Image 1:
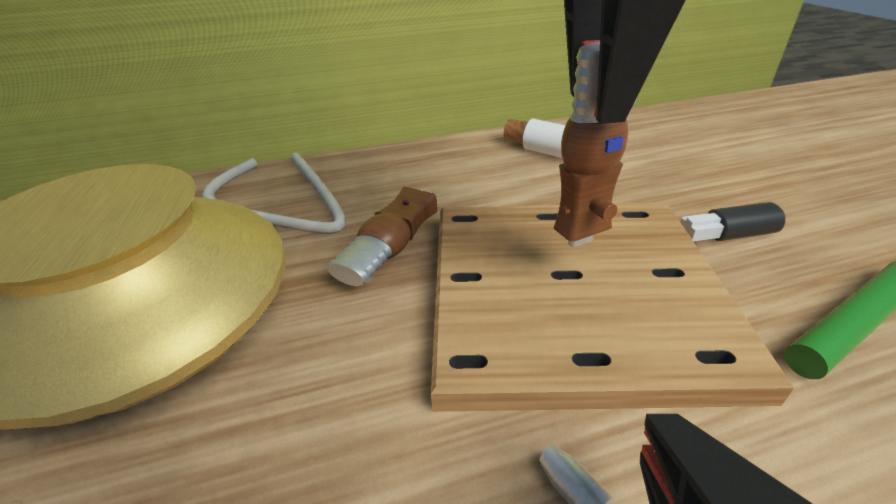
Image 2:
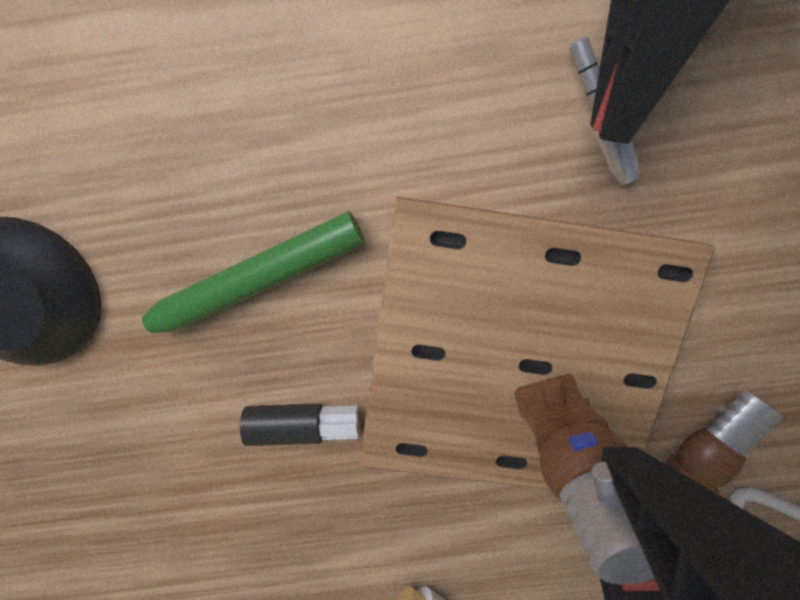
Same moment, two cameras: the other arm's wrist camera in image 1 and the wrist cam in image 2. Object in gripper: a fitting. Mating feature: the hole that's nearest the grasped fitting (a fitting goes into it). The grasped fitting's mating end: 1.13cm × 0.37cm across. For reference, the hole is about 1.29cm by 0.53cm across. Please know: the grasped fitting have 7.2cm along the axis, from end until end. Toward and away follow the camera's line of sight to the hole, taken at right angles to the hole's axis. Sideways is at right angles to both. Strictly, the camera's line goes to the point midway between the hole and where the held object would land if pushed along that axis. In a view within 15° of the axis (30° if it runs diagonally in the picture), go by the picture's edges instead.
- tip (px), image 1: x=580, y=241
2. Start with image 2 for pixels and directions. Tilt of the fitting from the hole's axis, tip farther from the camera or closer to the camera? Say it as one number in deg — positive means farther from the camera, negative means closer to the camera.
-2
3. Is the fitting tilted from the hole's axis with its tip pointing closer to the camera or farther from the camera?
closer
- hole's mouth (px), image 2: x=535, y=367
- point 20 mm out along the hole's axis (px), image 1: x=572, y=236
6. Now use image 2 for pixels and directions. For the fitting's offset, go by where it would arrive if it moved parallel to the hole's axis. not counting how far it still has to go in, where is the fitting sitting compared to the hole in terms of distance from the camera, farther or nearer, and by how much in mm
nearer, 2.6 mm
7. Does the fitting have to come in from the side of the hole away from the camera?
No
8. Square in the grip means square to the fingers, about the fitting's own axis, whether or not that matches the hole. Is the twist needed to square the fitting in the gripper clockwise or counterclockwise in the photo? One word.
clockwise
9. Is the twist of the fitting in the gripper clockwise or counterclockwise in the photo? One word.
counterclockwise
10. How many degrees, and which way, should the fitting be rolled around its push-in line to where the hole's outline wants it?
26° clockwise.
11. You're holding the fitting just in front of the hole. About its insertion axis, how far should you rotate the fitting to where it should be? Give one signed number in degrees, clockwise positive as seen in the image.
+26°
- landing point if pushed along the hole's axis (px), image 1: x=574, y=276
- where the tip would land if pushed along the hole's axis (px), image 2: x=528, y=364
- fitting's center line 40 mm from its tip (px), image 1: x=593, y=145
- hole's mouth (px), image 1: x=566, y=274
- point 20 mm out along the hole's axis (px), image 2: x=550, y=391
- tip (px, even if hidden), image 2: x=540, y=385
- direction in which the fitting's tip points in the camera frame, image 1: [0.05, 0.81, 0.58]
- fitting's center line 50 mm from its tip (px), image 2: x=598, y=486
